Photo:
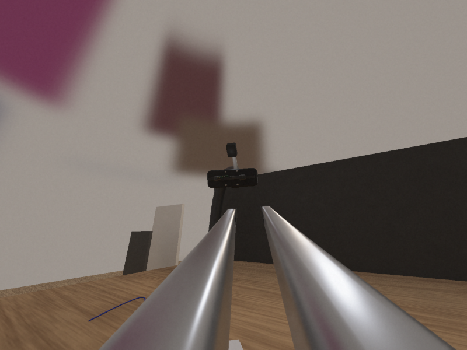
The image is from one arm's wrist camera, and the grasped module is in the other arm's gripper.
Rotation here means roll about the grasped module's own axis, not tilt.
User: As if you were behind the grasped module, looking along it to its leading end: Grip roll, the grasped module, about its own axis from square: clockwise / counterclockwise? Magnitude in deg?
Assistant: 10° clockwise
